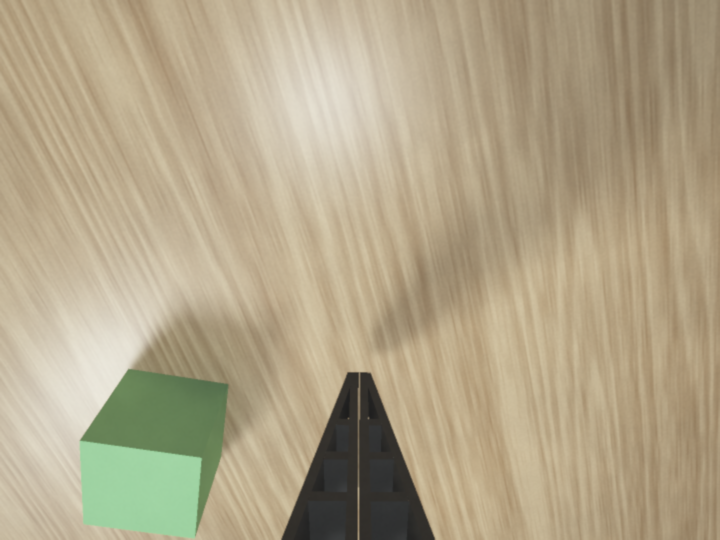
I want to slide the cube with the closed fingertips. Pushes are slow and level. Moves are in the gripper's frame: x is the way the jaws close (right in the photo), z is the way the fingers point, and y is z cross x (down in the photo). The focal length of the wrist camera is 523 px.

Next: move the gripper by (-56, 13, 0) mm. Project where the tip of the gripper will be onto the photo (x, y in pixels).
(189, 414)

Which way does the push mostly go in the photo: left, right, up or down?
left

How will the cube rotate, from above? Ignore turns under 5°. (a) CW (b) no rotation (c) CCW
c

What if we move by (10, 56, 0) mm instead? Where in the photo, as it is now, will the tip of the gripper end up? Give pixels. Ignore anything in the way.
(385, 507)

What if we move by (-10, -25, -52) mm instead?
(308, 439)

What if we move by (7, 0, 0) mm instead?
(381, 383)
